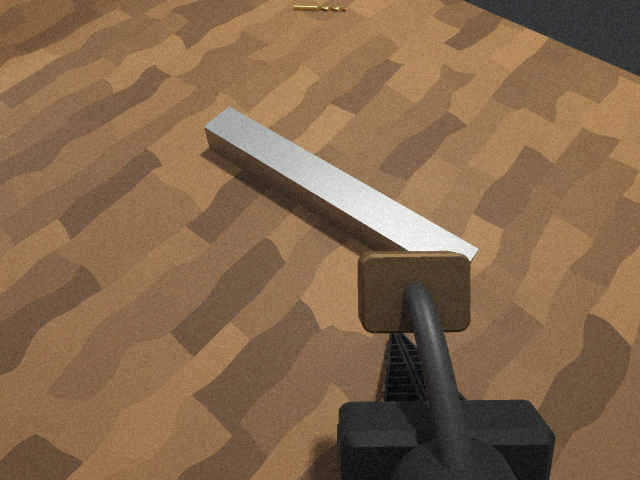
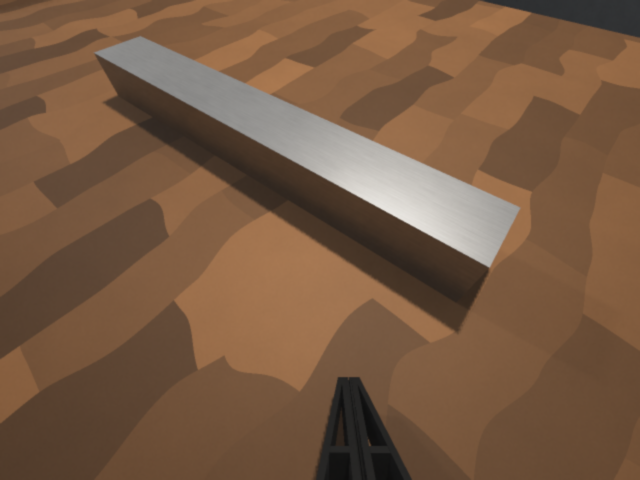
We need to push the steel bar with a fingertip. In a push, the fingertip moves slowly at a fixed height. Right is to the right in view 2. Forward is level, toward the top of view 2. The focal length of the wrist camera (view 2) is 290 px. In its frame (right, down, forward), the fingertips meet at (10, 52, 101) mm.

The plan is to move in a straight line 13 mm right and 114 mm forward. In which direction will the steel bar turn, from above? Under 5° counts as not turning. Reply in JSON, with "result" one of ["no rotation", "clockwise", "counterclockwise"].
{"result": "counterclockwise"}

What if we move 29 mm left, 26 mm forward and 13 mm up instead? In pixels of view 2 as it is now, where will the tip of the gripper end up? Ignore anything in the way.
(268, 301)
